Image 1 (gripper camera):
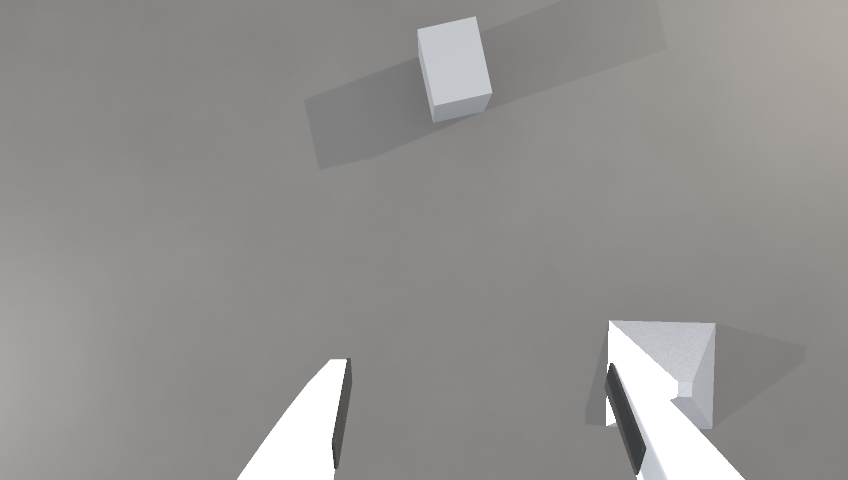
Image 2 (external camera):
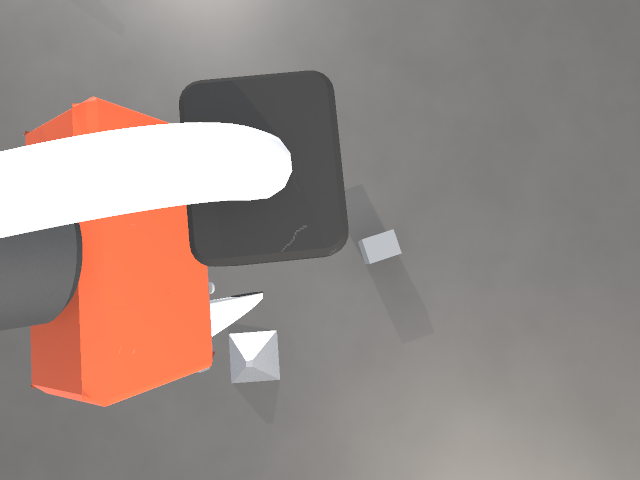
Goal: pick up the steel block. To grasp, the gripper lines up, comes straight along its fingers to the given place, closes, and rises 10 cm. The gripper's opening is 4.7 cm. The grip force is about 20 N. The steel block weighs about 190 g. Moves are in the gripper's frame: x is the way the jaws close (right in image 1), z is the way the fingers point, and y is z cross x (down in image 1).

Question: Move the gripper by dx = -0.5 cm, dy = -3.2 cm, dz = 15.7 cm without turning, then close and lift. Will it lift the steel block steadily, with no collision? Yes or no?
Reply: Yes

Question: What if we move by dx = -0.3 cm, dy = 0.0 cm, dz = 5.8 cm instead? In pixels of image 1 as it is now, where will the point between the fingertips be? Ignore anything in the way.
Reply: (453, 219)
